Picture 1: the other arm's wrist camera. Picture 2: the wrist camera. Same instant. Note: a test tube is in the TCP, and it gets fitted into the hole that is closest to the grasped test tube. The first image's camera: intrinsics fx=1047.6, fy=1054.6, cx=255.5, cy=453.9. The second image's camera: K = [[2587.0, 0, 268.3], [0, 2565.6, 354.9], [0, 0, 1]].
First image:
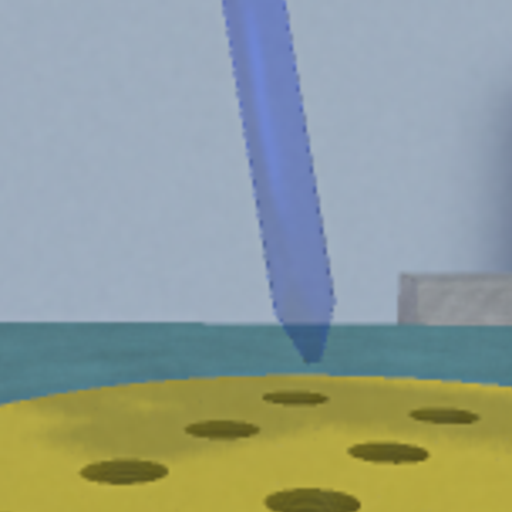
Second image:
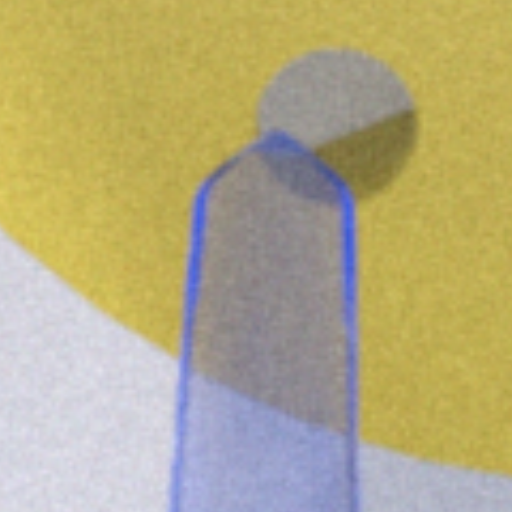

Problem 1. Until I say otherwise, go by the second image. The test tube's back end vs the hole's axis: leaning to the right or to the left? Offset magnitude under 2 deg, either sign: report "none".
none

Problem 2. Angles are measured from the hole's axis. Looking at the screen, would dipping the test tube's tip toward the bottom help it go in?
Yes

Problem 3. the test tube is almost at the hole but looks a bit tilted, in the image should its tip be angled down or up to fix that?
its tip should be angled down.

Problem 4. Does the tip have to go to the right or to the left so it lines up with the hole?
right

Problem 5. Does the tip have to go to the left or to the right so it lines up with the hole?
right

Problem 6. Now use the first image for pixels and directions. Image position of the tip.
[313, 362]

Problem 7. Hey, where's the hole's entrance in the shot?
[295, 398]

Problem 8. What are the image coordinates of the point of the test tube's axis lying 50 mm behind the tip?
[278, 149]

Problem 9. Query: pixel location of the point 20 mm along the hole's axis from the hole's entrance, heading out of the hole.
[298, 312]

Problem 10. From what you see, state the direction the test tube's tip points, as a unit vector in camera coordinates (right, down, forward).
[0.17, 0.98, 0.05]

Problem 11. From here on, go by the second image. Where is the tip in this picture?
[276, 147]

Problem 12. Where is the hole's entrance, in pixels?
[336, 127]

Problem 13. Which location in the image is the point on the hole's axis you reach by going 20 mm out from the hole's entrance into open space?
[335, 178]

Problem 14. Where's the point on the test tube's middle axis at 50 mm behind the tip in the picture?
[265, 467]

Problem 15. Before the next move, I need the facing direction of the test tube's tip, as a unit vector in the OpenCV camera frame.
[0.02, -0.56, 0.83]

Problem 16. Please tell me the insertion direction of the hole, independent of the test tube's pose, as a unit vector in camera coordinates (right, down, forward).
[0.03, -0.31, 0.95]

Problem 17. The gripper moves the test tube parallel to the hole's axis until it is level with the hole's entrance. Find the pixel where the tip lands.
[278, 128]

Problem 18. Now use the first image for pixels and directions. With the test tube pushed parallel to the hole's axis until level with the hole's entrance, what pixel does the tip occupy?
[312, 395]
